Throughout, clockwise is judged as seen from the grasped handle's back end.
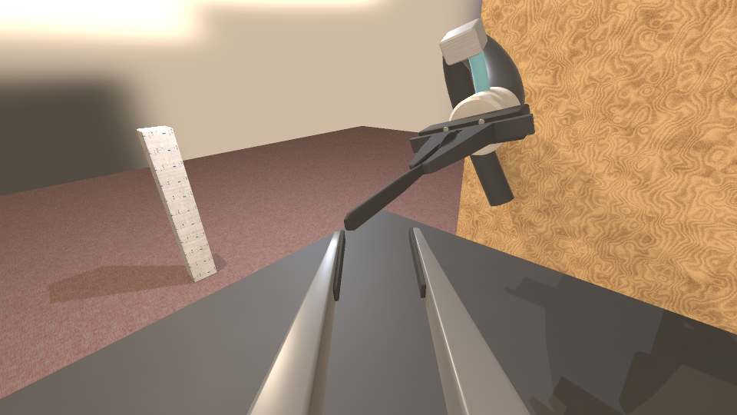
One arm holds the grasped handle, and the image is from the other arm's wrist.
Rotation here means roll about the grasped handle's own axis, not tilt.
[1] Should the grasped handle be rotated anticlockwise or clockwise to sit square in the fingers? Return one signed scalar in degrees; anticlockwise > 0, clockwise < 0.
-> -16

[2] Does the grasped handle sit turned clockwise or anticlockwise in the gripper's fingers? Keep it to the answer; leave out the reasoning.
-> Anticlockwise
